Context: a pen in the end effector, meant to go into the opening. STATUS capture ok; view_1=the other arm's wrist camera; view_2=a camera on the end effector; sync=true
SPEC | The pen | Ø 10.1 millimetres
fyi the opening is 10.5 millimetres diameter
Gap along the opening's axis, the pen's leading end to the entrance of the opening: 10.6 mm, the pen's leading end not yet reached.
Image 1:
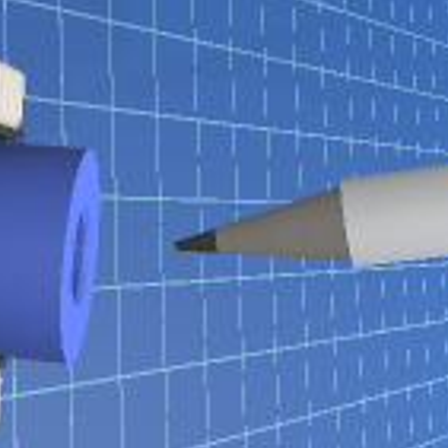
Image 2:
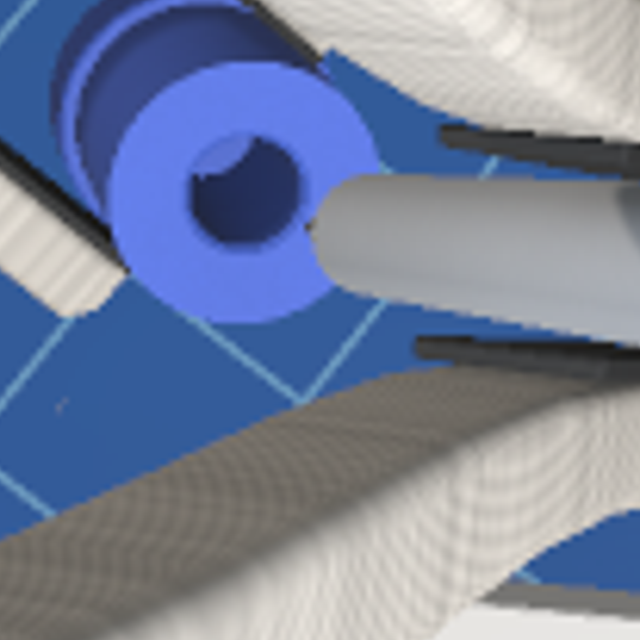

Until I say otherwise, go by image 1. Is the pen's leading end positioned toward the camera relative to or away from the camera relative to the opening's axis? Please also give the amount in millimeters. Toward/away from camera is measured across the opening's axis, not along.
away, 3 mm
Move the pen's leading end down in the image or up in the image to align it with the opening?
down
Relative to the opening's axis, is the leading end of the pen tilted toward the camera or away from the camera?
away
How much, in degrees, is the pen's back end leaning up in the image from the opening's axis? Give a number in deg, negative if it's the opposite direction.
13
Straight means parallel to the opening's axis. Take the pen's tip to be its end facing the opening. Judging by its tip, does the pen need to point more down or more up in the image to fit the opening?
up
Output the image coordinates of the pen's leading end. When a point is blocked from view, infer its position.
(176, 246)
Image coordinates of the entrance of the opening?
(81, 256)
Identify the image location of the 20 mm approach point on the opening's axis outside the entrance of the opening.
(254, 273)
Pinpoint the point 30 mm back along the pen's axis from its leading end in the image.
(439, 210)
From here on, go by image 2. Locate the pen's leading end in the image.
(310, 227)
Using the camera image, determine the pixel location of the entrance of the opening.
(246, 193)
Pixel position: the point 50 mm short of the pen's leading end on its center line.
(485, 246)
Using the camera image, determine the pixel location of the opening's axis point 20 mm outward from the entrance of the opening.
(285, 254)
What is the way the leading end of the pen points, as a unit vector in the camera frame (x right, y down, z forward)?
[-0.41, 0.02, 0.91]
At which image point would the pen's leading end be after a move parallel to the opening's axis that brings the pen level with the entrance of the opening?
(289, 197)
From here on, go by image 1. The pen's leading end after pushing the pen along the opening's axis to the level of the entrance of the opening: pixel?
(87, 237)
